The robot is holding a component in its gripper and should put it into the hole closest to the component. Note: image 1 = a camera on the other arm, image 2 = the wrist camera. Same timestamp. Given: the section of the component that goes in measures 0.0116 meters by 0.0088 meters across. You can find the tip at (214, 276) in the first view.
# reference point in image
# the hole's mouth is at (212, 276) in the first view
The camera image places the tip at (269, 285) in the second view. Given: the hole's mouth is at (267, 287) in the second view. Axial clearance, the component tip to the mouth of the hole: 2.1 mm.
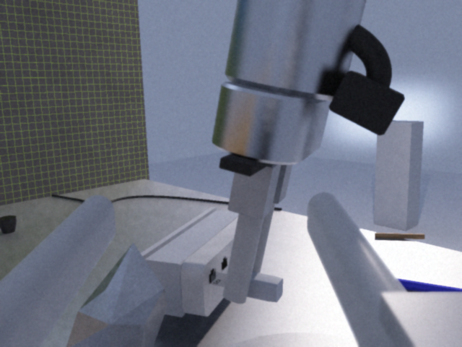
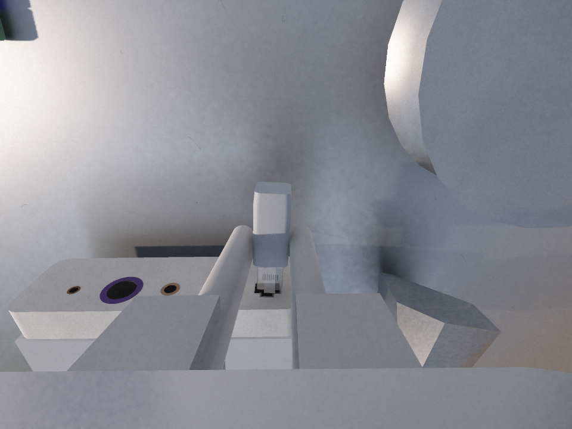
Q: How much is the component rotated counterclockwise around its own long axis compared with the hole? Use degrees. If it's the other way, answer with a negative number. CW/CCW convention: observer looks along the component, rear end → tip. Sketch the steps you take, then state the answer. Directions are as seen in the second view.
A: Across its tip, its midline runs from (257, 285) to (282, 286)
Matched to the hole, that would run from (257, 285) to (282, 286)
So it's rolled about 0°
Final answer: 0

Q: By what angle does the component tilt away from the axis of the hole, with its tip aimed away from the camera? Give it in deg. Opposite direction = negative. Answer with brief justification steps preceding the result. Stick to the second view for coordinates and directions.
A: Tip at (269, 285)
30 mm back along its center line: (271, 229)
If it were straight, that would be at (267, 231)
The difference has a component of 1.0 px farther from the camera
At about 1.2 px/mm, that's 1.0 / 1.2 = 0.8 mm
Its rear end leans asin(0.8 / 30) = 2° that way, so its tip points closer to the camera
Final answer: -2

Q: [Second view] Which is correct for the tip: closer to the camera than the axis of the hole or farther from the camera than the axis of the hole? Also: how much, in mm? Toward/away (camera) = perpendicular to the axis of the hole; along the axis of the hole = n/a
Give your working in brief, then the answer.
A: The second view: tip at (269, 285), hole at (267, 287)
The first view: tip at (214, 276), hole at (212, 276)
Let g be the gap along the axis, d the offset away from the second view's camera, and s the offset to the right in the second view
s ≈ 1.3 mm
In the second view it looks 1.0 mm out along the axis: 0.75 g + 0.66 d = 1.0
In the first view it looks 0.0 mm across the axis (down is positive): 0.86 d + 0.52 s = 0.0
Solving: g = 2.0 mm, d = -0.8 mm
Final answer: Closer, 0.8 mm

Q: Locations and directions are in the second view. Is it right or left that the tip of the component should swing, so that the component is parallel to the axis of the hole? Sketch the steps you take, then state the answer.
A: Tip at (269, 285)
30 mm back along its center line: (271, 229)
If it were straight, that would be at (267, 231)
The difference has a component of 4.8 px right
At about 2.33 px/mm, that's 4.8 / 2.33 = 2.1 mm
Its rear end leans asin(2.1 / 30) = 4° that way, so its tip points left
Final answer: Right

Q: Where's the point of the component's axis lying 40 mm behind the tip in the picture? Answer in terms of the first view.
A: (266, 287)

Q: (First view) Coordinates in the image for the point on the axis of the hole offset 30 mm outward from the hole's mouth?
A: (251, 281)

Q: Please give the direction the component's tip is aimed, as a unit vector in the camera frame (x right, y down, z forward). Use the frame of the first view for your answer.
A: [-0.91, -0.09, 0.40]

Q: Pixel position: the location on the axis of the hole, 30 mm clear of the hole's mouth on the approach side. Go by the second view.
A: (264, 234)

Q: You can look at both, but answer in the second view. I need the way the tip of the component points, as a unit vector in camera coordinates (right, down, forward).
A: [-0.05, 0.90, 0.43]

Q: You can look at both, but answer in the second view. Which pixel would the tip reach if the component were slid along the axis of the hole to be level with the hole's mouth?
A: (270, 288)

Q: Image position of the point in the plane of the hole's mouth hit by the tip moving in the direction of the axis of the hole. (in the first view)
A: (211, 276)
